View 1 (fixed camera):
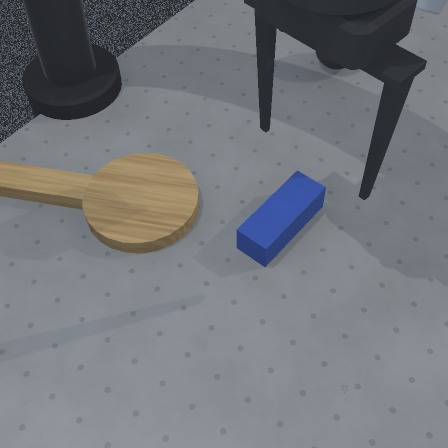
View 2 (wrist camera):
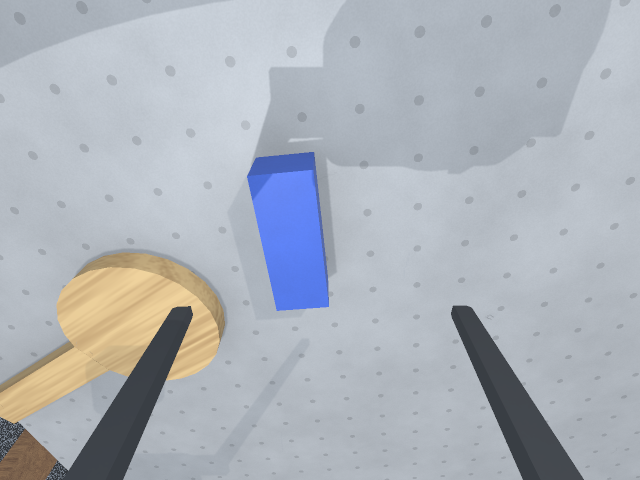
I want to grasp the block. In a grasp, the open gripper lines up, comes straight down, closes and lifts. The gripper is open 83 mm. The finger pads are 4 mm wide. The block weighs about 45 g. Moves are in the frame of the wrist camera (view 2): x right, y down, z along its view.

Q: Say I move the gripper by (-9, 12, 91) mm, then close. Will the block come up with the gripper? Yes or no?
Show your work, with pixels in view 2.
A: Open fingertips: (235, 299) and (377, 298)
Their height above the table: 6 mm
Way in: clear.
Between the pads: nothing. They close 6 mm to the side of it.
Answer: No
